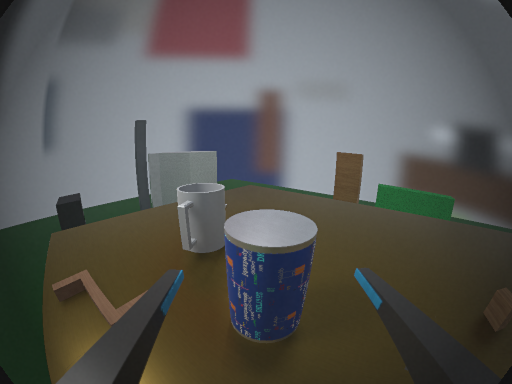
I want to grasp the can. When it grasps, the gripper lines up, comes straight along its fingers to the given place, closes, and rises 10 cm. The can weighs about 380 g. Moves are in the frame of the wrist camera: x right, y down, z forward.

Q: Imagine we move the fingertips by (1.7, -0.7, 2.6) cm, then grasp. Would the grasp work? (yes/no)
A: no

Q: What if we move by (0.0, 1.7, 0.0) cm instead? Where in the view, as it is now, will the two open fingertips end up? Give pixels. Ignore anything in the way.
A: (187, 300) and (350, 297)

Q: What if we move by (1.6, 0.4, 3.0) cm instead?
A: (221, 262) and (354, 258)

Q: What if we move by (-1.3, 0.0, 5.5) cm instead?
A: (192, 245) and (308, 247)

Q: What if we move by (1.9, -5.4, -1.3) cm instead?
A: (209, 168) and (401, 175)

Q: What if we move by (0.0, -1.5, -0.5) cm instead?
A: (177, 249) and (362, 249)

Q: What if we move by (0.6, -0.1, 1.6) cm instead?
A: (201, 262) and (351, 260)

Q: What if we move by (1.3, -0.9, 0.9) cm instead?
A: (209, 254) and (367, 250)

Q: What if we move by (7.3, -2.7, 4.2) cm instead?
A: (303, 214) and (402, 212)
